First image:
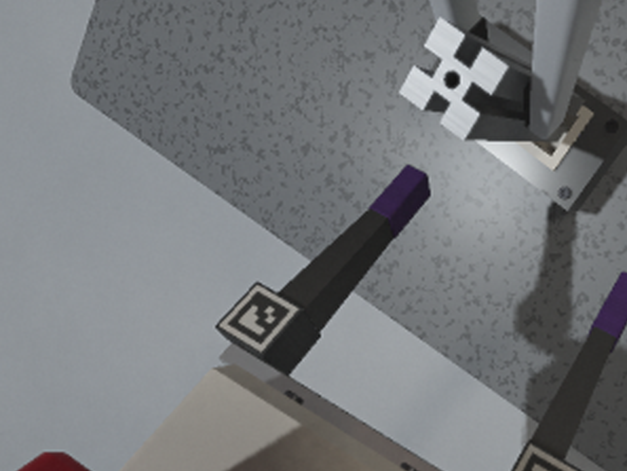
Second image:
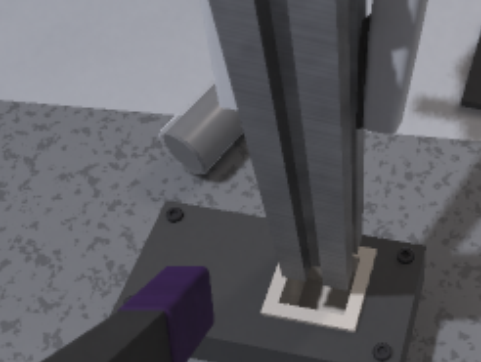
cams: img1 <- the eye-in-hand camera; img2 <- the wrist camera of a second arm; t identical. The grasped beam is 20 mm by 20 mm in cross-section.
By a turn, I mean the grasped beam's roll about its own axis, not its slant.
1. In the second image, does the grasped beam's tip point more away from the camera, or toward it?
Away
